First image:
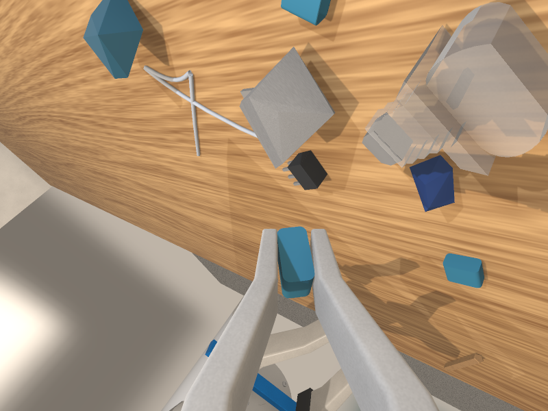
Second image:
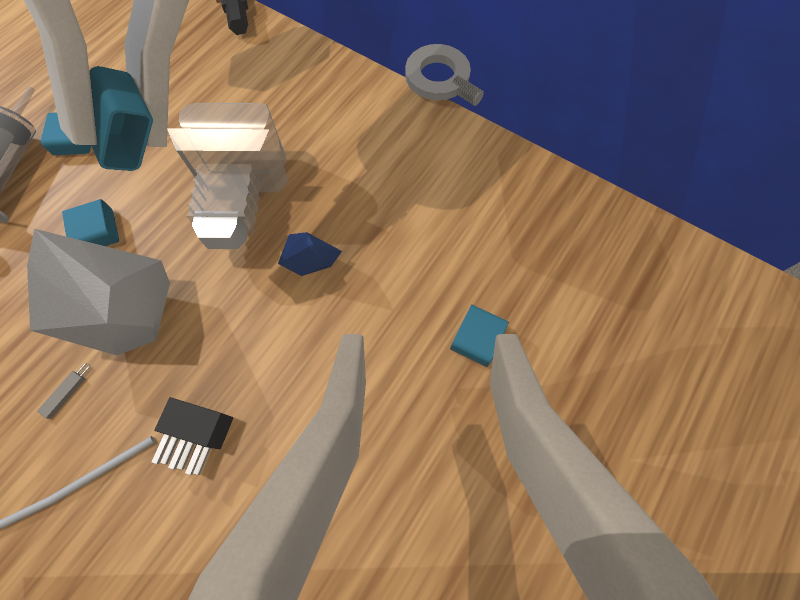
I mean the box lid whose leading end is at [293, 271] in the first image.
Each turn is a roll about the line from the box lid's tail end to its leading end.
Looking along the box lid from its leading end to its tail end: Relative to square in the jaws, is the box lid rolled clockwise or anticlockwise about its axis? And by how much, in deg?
7° clockwise
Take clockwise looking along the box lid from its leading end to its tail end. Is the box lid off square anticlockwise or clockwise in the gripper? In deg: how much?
7° clockwise
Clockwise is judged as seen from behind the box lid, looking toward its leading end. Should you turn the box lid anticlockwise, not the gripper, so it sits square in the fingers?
no
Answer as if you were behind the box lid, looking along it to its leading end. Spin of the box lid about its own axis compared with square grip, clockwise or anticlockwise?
anticlockwise
